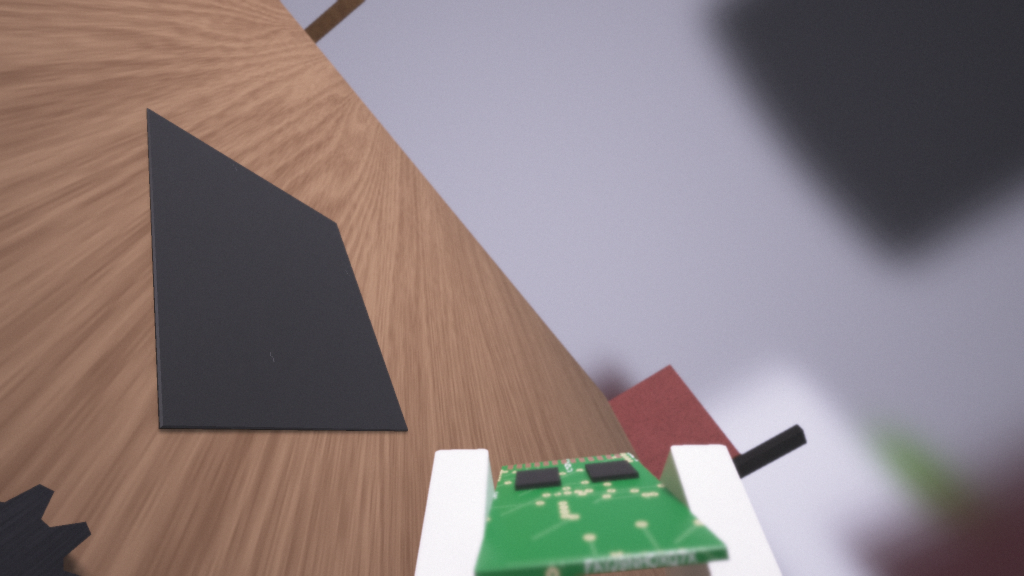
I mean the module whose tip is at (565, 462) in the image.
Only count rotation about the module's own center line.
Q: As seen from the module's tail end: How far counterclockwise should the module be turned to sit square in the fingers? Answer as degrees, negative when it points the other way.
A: -5

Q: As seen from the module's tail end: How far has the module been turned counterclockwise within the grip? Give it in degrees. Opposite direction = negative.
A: 5

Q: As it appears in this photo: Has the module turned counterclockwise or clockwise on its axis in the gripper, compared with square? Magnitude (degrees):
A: counterclockwise, 5°
